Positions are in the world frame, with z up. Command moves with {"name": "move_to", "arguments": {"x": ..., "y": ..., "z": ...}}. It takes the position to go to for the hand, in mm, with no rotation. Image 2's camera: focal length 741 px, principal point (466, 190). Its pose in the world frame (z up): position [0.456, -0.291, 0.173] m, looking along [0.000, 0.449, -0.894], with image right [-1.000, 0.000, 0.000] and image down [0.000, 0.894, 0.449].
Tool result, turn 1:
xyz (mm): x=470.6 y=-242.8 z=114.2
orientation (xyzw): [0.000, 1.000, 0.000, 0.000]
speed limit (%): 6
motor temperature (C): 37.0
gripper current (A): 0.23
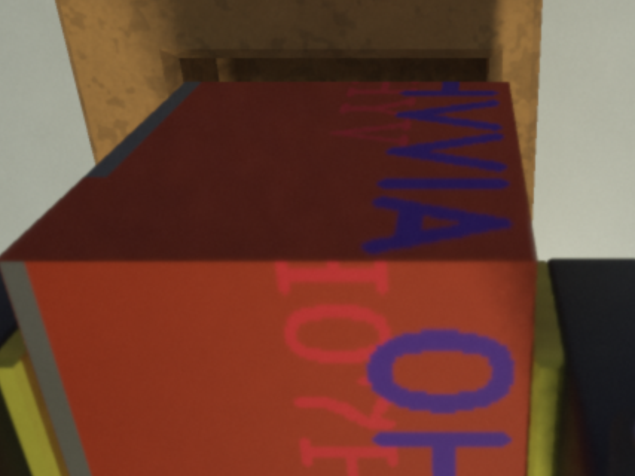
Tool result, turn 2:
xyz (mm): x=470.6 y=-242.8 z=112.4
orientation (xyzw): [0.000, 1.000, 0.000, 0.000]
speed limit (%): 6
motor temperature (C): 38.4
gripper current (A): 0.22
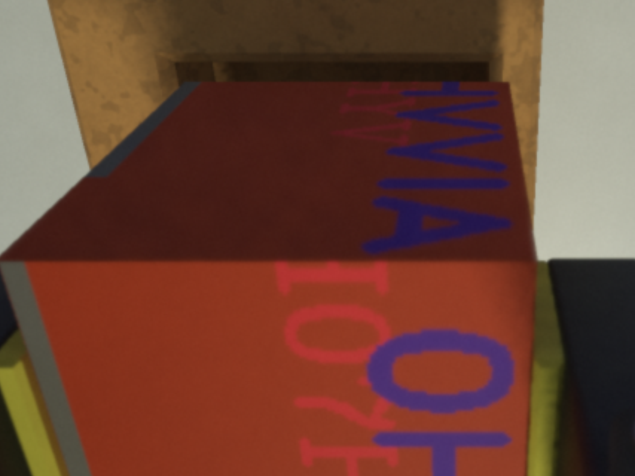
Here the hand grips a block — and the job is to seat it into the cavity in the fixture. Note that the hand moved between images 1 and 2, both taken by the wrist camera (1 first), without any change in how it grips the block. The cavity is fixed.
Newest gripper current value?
0.22 A
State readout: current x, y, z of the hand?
x=470.6 y=-242.8 z=112.4
